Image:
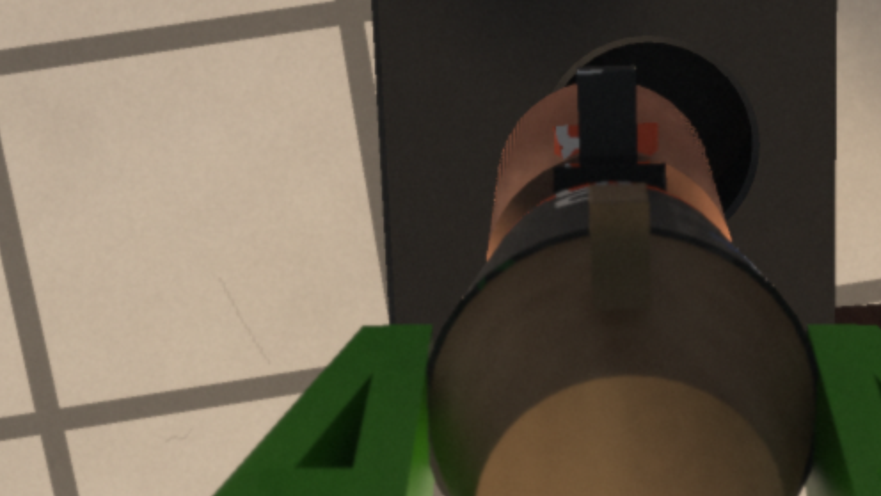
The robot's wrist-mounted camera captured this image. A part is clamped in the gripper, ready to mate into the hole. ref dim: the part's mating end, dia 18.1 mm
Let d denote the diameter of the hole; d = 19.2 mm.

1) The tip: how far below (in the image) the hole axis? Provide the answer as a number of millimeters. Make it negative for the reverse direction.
0.5

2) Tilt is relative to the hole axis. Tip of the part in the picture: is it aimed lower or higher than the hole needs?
higher

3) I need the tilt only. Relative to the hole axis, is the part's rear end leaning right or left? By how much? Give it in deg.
6.2 degrees right

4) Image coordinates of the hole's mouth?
(648, 145)

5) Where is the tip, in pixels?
(603, 180)

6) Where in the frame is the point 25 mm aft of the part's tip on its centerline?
(611, 284)

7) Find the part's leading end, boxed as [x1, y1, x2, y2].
[503, 83, 703, 274]

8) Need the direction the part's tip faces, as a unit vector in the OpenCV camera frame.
[0.00, -0.30, 0.95]

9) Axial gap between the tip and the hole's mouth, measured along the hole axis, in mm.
Unclear when looking along the axis: roughly 9 to 26 mm. A side view would help.

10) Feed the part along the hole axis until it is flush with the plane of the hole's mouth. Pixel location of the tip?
(615, 150)

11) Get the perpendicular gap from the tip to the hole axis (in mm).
3.2
